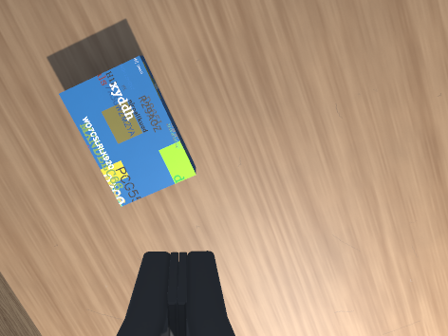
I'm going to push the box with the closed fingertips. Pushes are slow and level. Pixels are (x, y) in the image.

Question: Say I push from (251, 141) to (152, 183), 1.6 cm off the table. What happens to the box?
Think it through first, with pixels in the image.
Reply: In the image, it goes mostly left.
The center of mass is at (131, 132).
The push's line passes below the center of mass.
Pushing left, below the center of mass, turns it clockwise.
Answer: It slides, and turns clockwise by about 35° (seen from above).
